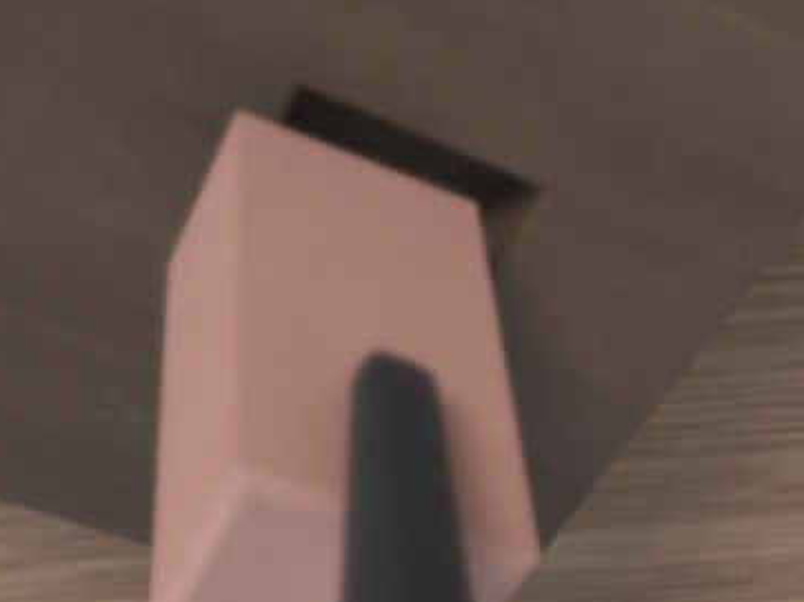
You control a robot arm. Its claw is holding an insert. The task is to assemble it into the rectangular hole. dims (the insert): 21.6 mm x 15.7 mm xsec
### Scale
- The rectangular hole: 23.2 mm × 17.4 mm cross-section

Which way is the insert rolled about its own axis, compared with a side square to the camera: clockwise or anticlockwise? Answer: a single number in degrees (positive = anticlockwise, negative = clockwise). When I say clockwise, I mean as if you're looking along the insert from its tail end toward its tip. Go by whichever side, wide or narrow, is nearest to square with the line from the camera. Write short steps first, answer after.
Across its tip, its midline runs from [213, 188] to [422, 265]
Square to the camera, that would run from [206, 234] to [434, 221]
So it's rolled about 27° clockwise
Final answer: -27

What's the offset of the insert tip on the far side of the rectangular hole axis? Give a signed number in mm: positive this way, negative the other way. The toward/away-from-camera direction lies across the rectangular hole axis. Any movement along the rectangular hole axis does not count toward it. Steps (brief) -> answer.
Tip at [320, 227], rectangular hole at [381, 223]
Gap along the axis ≈ 3.2 mm
Pushed straight in, it lands at [320, 207]
Its miss has a component of 17.4 px nearer to the camera
Scale that way ≈ 9.87 px/mm
Offset = 17.4 / 9.87 = 1.8 mm
Final answer: -1.8

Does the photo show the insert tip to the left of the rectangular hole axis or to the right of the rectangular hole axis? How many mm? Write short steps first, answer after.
Tip at [320, 227], rectangular hole at [381, 223]
Gap along the axis ≈ 3.2 mm
Pushed straight in, it lands at [320, 207]
Its miss has a component of 60.8 px to the left
Scale that way ≈ 11.44 px/mm
Offset = 60.8 / 11.44 = 5.3 mm
Final answer: 5.3 mm left

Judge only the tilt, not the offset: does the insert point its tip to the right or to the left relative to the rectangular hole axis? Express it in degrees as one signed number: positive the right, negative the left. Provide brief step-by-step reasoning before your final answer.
Tip at [320, 227]
30 mm back along its center line: [334, 458]
If it were straight, that would be at [318, 462]
The difference has a component of 16.2 px to the right
At about 13.72 px/mm, that's 16.2 / 13.72 = 1.2 mm
Its tail end leans asin(1.2 / 30) = 2° that way, so its tip points to the left
Final answer: -2

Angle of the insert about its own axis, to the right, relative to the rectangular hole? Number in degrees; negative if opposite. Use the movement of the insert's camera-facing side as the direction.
0
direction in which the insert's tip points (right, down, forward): [-0.05, -0.73, 0.68]
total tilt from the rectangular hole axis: 2 deg
